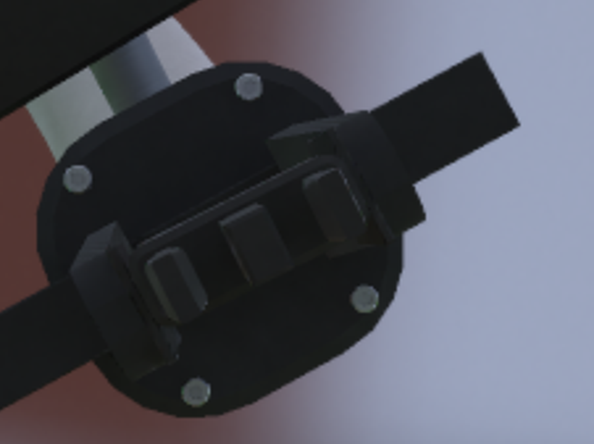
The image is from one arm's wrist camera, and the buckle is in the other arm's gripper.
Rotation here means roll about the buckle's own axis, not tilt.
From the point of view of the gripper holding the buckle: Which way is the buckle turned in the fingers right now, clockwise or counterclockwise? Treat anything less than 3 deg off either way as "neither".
neither
